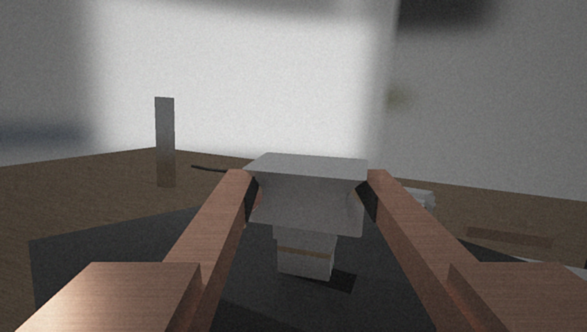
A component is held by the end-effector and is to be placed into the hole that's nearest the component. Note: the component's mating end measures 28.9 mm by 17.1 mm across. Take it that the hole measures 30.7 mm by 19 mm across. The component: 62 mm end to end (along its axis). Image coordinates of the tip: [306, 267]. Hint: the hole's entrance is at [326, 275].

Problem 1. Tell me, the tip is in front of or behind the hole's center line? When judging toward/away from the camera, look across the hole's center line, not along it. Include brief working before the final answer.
Tip at [306, 267], hole at [326, 275]
Gap along the axis ≈ 1.9 mm
Pushed straight in, it lands at [306, 270]
Its miss has a component of 2.8 px away from the viewer
Scale that way ≈ 1.0 px/mm
Offset = 2.8 / 1.0 = 2.8 mm
Final answer: behind

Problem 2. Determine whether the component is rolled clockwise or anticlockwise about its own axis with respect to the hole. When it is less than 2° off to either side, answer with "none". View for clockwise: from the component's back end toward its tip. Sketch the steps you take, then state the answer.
Across its tip, its midline runs from [283, 263] to [330, 271]
Matched to the hole, that would run from [284, 261] to [329, 273]
So it's rolled about 7° anticlockwise
Final answer: anticlockwise

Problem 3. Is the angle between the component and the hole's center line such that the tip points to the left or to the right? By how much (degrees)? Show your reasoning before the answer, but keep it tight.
Tip at [306, 267]
50 mm back along its center line: [307, 185]
If it were straight, that would be at [313, 182]
The difference has a component of 5.0 px to the left
At about 1.9 px/mm, that's 5.0 / 1.9 = 2.6 mm
Its back end leans asin(2.6 / 50) = 3° that way, so its tip points to the right
Final answer: 3° right

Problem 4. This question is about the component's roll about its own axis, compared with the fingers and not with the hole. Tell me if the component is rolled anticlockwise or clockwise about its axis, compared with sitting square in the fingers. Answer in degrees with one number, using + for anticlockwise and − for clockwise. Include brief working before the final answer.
Across its tip, its midline runs from [283, 263] to [330, 271]
Square in the fingers, that would run from [282, 267] to [330, 267]
So it's rolled about 16° clockwise
Final answer: -16

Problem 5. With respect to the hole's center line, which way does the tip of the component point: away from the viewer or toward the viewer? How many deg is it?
7° away

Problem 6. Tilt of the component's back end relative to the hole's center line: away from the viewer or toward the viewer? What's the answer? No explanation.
toward

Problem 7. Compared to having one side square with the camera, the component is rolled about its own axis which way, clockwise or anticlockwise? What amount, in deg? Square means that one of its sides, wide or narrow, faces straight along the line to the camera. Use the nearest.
13° clockwise
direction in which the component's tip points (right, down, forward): [0.00, 0.95, 0.30]
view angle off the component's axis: 52°
